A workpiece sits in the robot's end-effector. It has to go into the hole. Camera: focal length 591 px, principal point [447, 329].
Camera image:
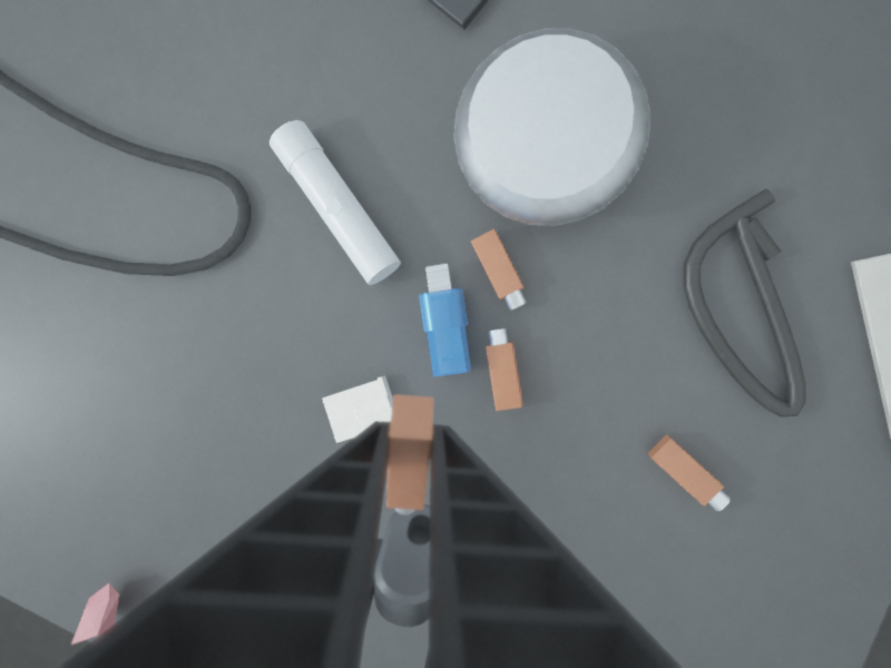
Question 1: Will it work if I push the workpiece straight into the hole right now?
No. Turn the workpiece 10 degrees clockwise, as seen from its back end. Shift the workpiece 0.0045 m right and 0.0007 m to the near side. Then slide it straight in.
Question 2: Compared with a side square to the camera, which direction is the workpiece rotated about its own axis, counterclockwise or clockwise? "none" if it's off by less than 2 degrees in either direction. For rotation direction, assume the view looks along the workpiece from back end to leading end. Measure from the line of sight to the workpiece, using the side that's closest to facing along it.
none
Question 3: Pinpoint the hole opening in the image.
[420, 529]
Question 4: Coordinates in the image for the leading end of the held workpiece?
[405, 501]
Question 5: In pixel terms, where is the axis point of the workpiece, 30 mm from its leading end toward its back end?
[411, 427]
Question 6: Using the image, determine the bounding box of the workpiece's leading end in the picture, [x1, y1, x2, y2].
[394, 488, 417, 515]
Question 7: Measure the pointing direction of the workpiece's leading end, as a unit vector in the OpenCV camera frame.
[-0.09, 0.72, 0.69]
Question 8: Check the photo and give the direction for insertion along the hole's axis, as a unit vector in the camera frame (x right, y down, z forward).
[-0.09, 0.72, 0.69]
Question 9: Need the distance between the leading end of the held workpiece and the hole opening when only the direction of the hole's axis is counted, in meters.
0.0120 m
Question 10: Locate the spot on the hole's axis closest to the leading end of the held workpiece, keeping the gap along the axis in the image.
[423, 505]
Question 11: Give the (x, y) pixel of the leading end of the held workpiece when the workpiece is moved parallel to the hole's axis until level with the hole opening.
[403, 525]
